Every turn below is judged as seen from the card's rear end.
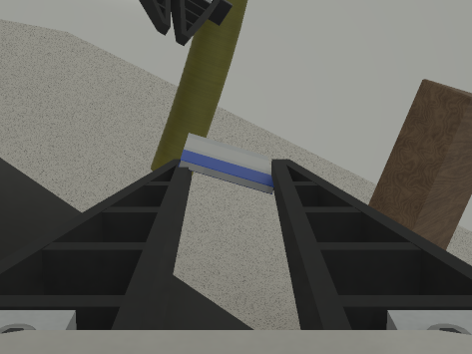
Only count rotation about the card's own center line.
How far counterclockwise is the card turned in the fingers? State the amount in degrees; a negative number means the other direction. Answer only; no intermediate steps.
-17
